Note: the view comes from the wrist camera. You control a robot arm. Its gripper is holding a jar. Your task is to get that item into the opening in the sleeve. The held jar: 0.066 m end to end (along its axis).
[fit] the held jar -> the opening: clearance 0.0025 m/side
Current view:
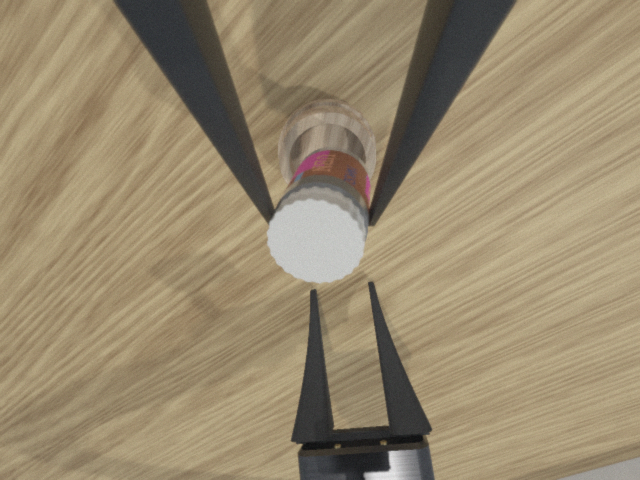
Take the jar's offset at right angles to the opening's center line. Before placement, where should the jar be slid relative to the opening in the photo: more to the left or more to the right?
It should be slid more to the left.

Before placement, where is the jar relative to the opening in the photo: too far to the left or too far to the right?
It's too far to the right.

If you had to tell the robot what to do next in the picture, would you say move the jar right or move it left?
I'd say move it left.

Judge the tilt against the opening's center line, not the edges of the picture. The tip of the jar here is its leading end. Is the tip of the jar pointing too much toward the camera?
No

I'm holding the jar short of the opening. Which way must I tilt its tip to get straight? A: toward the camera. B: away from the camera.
A

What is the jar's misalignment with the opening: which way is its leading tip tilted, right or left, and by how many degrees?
Right, 8.3 degrees

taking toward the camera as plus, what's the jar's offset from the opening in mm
-3 mm
